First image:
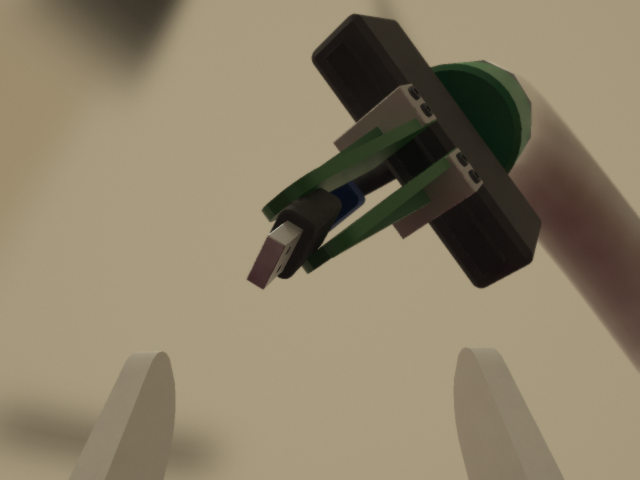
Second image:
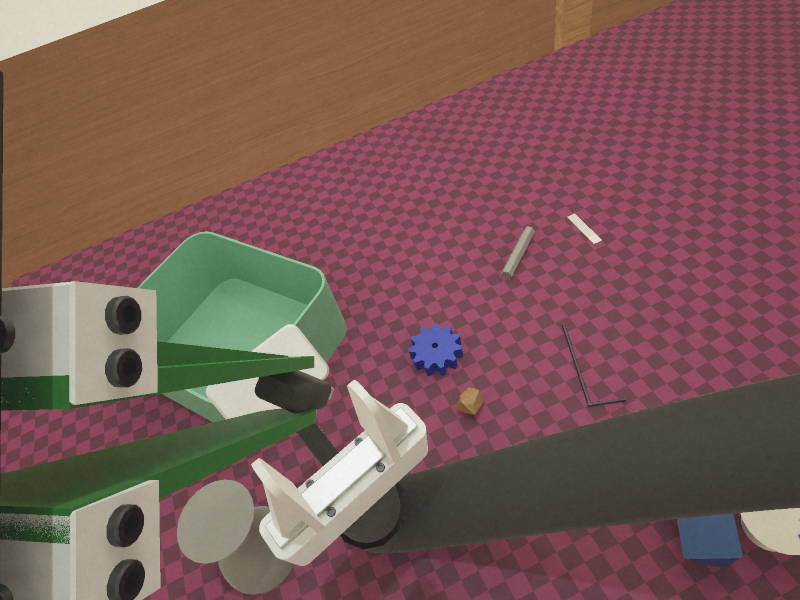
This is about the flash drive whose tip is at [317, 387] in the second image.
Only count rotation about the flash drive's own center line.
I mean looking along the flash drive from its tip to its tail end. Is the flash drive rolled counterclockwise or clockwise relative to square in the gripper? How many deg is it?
Counterclockwise, 24 degrees
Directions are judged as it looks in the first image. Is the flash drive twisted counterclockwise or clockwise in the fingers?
Counterclockwise
